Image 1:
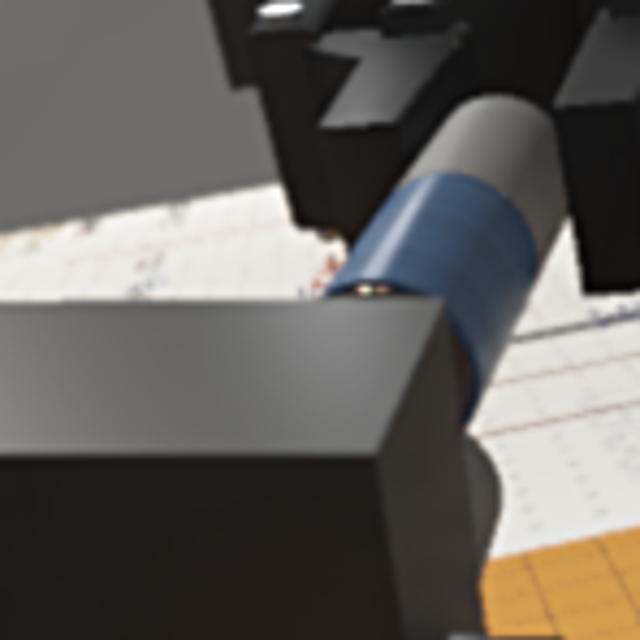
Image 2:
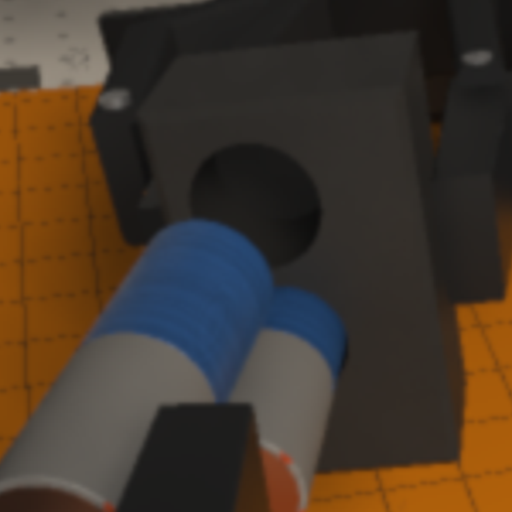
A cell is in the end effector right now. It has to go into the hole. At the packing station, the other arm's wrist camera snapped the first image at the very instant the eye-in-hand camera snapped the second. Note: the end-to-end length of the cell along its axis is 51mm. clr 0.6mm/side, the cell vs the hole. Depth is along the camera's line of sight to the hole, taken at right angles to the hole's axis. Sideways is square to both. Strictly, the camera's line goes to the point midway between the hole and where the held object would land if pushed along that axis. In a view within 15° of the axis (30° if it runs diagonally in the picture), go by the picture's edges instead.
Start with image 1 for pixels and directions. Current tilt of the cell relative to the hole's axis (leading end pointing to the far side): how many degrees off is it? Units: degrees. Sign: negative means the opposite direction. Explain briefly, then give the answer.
Leading end at (387,374)
50 mm back along its center line: (506,172)
If it were straight, that would be at (483,174)
The difference has a component of 14.5 px to the near side
At about 9.92 px/mm, that's 14.5 / 9.92 = 1.5 mm
Its rear end leans asin(1.5 / 50) = 2° that way, so its leading end points to the far side
Answer: 2
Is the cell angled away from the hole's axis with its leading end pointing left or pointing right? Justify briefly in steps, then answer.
Leading end at (387,374)
50 mm back along its center line: (506,172)
If it were straight, that would be at (483,174)
The difference has a component of 20.1 px right
At about 10.72 px/mm, that's 20.1 / 10.72 = 1.9 mm
Its rear end leans asin(1.9 / 50) = 2° that way, so its leading end points left
Answer: left
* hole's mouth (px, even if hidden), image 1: (300,470)
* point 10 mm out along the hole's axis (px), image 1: (332,409)
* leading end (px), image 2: (208,282)
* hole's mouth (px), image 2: (255,207)
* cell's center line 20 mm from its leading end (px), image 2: (157,371)
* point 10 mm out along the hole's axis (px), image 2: (241,241)
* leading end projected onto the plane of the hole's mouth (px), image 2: (238,216)
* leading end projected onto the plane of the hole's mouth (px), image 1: (336,482)
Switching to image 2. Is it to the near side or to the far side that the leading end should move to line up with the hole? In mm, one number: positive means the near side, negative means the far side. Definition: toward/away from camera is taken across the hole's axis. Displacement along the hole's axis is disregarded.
2.0
